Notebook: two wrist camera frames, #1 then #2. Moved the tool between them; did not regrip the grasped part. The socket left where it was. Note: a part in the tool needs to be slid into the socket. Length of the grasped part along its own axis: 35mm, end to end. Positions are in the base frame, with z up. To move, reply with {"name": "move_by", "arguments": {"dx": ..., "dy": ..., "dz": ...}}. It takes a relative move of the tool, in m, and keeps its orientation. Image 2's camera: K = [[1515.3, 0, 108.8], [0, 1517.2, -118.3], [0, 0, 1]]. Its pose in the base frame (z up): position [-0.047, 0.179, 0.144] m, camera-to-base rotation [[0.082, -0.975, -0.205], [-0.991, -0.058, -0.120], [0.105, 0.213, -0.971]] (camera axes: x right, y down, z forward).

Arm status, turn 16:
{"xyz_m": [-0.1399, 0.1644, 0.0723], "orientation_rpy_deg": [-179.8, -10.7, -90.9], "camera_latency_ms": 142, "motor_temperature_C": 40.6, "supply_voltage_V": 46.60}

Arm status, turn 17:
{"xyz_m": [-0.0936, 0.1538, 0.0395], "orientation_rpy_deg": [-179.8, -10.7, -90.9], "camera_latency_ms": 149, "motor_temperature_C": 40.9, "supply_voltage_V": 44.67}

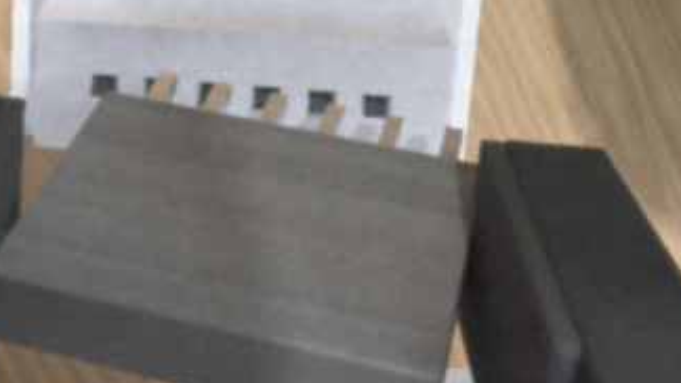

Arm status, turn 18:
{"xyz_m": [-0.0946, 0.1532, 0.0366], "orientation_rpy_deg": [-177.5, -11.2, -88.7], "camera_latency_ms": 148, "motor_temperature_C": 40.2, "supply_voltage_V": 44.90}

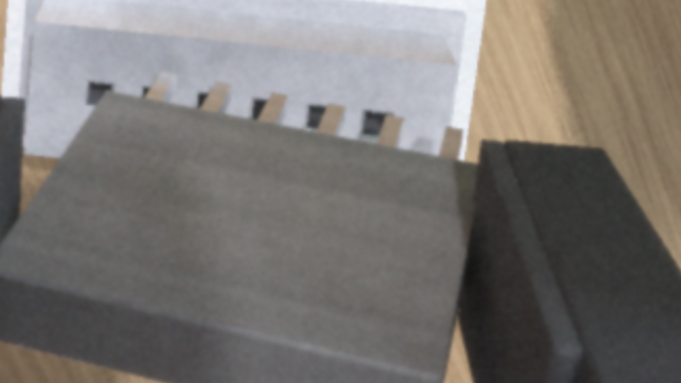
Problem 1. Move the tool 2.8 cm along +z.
{"name": "move_by", "arguments": {"dx": 0.0000, "dy": 0.0000, "dz": 0.0280}}
